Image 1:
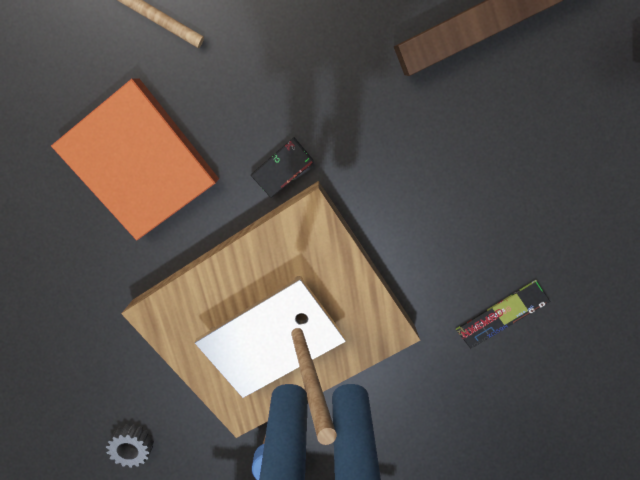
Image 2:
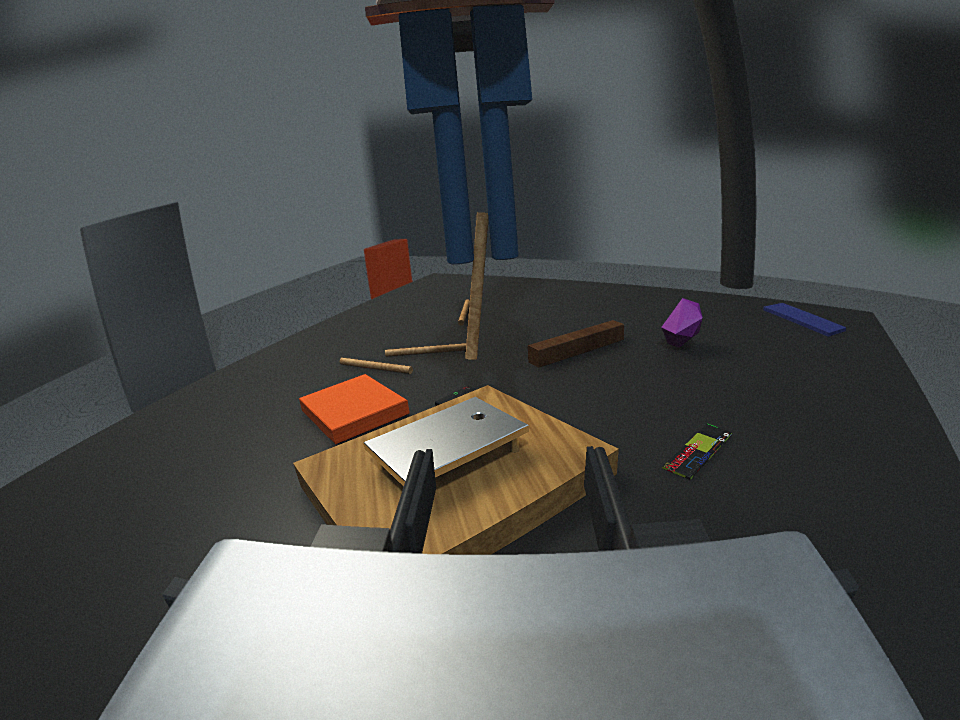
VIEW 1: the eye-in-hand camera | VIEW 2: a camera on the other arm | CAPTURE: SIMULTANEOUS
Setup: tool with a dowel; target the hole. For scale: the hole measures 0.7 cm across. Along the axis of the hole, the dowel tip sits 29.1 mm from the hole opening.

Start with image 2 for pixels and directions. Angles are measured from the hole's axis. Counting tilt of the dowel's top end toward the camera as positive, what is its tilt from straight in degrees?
-7°
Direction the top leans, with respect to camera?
Away from the camera.
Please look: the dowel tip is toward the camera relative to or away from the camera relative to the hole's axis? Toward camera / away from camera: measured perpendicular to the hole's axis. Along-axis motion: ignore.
away
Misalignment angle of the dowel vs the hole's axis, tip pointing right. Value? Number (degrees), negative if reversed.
-10
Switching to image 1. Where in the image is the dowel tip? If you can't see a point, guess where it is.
(297,333)
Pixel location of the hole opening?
(301,319)
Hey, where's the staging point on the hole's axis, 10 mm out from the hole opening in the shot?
(300,329)
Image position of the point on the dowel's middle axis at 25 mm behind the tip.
(304,359)
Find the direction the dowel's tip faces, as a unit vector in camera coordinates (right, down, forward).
[-0.17, -0.24, 0.96]
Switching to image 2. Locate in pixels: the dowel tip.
(471,358)
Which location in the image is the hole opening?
(478,416)
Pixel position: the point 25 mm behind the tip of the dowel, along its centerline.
(475,310)
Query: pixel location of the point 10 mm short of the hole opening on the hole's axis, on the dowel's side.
(477,399)
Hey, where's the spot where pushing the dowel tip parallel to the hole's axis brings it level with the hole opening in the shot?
(476,407)
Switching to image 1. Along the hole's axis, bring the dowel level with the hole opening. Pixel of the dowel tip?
(299,303)
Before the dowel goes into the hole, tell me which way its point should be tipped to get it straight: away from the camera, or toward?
Toward
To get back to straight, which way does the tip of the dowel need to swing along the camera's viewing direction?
Toward the camera
